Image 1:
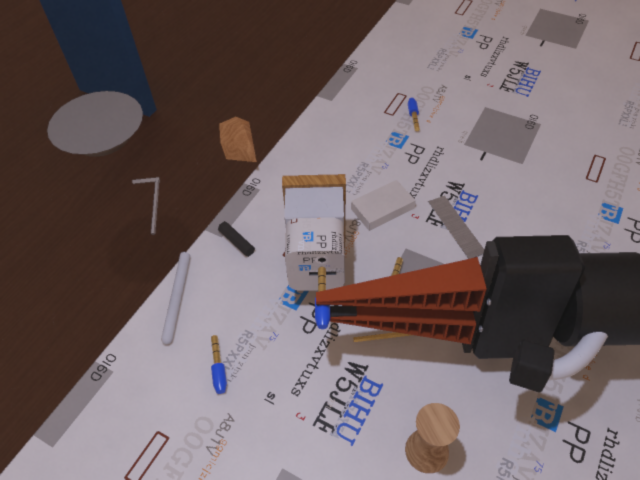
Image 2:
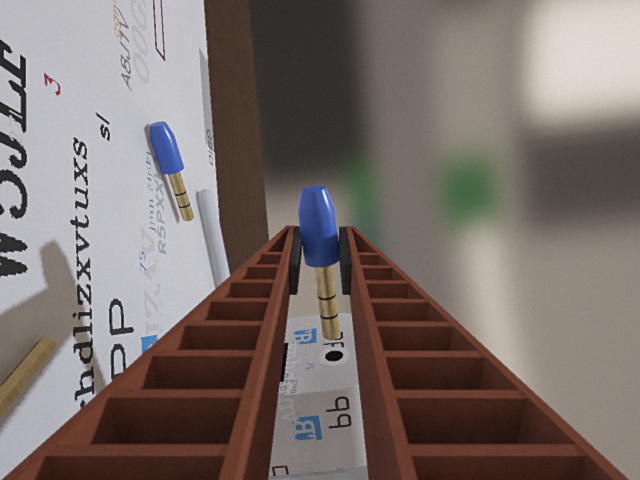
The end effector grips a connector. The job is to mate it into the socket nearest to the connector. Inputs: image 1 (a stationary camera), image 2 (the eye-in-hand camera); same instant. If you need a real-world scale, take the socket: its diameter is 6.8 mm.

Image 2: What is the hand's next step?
It's lined up and straight, so slide it straight in.
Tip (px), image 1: (321, 268)
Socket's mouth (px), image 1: (322, 259)
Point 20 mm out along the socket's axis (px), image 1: (322, 280)
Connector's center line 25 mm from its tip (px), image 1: (322, 294)
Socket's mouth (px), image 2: (334, 355)
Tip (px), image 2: (331, 336)
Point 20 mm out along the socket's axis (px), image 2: (327, 307)
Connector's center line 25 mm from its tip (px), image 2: (323, 273)
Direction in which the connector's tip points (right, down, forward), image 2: [0.11, 0.92, 0.37]
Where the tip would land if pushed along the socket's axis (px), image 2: (334, 355)
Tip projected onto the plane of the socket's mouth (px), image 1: (321, 259)
